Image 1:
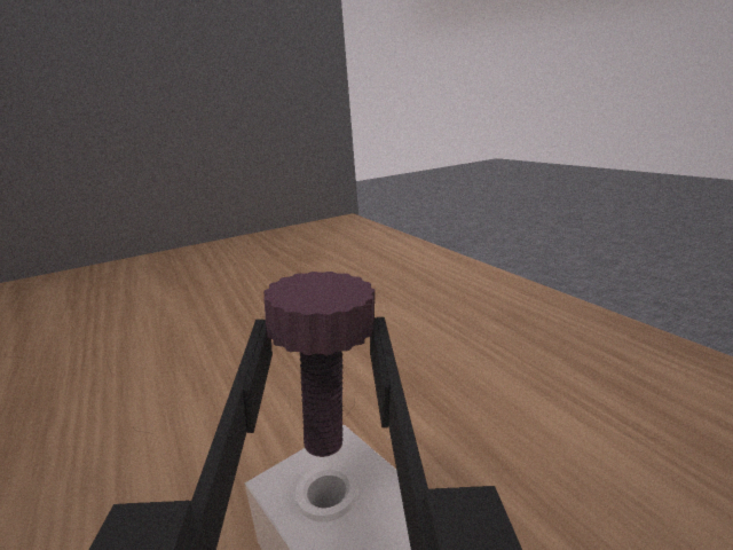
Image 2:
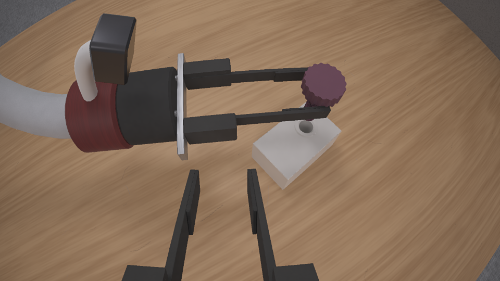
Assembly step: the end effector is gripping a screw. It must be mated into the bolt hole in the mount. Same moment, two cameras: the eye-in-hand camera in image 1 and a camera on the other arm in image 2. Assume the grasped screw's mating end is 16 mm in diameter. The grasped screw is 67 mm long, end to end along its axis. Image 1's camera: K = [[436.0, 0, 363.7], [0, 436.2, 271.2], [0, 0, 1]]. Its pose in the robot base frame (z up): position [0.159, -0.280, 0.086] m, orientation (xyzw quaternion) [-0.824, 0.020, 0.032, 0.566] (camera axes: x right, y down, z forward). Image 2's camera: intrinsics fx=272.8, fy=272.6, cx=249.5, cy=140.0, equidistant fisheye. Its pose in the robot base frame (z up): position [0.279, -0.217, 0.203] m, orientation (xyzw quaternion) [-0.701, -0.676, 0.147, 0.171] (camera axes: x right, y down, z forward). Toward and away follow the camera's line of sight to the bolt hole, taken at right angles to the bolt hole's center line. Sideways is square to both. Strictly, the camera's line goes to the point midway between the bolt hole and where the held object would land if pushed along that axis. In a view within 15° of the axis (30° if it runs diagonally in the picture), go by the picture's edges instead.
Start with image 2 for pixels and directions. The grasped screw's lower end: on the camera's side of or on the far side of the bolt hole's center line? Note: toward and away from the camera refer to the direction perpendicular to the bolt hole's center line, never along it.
Camera's side
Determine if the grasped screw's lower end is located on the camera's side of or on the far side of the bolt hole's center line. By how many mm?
Camera's side, 4 mm
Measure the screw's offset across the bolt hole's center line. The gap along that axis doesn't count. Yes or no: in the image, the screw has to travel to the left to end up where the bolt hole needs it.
No
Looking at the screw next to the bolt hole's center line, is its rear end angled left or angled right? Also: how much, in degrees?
Right, 3 degrees
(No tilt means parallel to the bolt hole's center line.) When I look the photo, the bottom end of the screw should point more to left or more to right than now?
right
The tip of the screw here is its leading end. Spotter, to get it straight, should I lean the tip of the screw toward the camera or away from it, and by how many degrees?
Toward the camera, 4°
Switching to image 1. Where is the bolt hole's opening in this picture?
(326, 488)
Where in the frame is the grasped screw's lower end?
(323, 443)
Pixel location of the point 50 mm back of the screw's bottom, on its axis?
(320, 332)
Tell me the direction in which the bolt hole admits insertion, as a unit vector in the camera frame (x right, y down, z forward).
[0.07, 0.93, 0.36]
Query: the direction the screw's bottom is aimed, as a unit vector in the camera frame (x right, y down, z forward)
[-0.01, 0.94, 0.35]
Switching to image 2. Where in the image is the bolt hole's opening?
(306, 125)
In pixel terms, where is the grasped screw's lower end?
(308, 114)
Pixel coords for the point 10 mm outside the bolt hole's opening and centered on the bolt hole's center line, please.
(308, 121)
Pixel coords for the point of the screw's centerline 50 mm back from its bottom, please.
(320, 90)
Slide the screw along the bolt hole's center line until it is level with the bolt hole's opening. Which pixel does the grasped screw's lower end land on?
(303, 127)
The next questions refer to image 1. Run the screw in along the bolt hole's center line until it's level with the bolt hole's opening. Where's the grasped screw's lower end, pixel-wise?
(330, 495)
